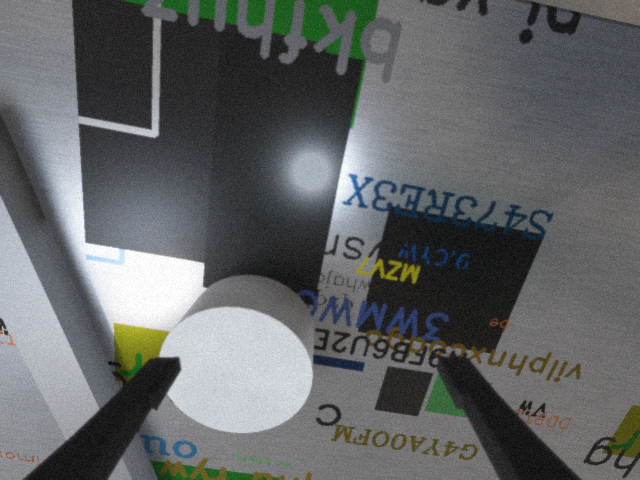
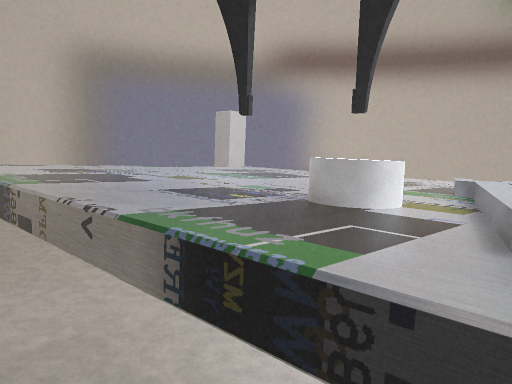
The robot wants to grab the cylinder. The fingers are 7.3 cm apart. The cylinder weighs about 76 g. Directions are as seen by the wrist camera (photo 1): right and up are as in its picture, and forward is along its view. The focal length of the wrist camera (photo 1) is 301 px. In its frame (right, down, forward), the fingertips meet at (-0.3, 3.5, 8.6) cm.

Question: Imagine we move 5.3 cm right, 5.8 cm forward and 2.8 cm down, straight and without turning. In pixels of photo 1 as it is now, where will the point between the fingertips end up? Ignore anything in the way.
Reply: (423, 371)

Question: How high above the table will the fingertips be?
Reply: 0.9 cm

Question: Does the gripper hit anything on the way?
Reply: Yes
